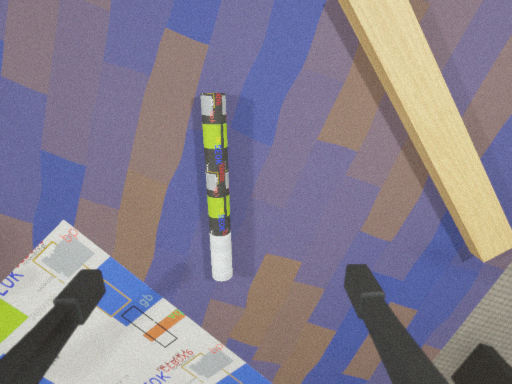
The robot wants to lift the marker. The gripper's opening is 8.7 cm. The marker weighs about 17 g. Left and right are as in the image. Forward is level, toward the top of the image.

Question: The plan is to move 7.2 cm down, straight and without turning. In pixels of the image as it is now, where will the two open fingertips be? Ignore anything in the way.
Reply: (161, 202) and (307, 200)

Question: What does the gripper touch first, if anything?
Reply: Nothing

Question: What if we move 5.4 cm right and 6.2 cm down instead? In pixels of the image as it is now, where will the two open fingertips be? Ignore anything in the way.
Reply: (252, 208) and (404, 206)

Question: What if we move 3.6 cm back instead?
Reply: (121, 353) and (334, 347)

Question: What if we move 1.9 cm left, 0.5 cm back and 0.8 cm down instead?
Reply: (66, 278) and (289, 273)

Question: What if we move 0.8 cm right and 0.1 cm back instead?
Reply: (126, 283) and (364, 278)

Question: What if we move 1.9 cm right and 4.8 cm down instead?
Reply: (184, 220) and (351, 217)

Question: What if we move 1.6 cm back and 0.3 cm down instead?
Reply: (115, 309) and (337, 304)

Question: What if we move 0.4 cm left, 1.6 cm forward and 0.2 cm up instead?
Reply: (79, 243) and (338, 238)
